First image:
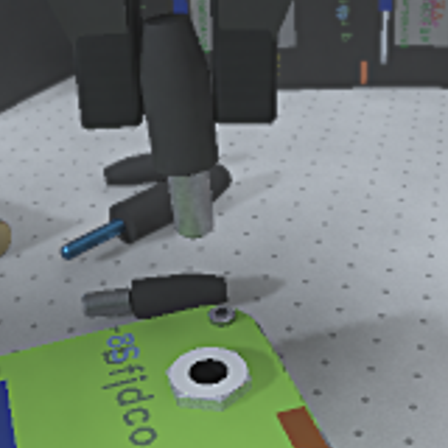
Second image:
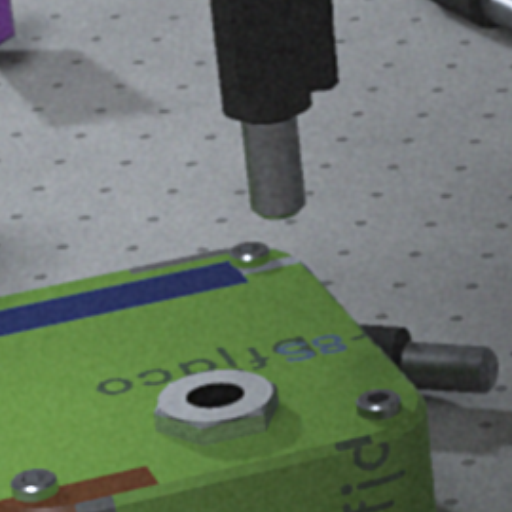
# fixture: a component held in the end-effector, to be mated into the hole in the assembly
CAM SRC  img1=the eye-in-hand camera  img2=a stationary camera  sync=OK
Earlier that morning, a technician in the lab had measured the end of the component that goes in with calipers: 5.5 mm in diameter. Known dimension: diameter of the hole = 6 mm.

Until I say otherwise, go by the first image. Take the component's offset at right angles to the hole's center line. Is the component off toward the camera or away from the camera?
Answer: away from the camera
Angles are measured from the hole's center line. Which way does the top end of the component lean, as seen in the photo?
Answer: Left
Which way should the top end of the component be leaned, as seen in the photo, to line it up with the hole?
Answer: Right
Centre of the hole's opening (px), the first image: [208, 371]
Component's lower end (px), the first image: [195, 231]
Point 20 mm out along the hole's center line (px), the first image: [198, 255]
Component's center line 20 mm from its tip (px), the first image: [177, 99]
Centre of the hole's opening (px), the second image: [215, 395]
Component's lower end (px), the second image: [279, 212]
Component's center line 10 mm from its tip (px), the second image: [268, 117]
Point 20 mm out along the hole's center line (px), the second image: [193, 213]
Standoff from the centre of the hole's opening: 18.9 mm
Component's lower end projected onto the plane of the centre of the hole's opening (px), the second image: [297, 385]
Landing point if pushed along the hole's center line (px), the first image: [205, 337]
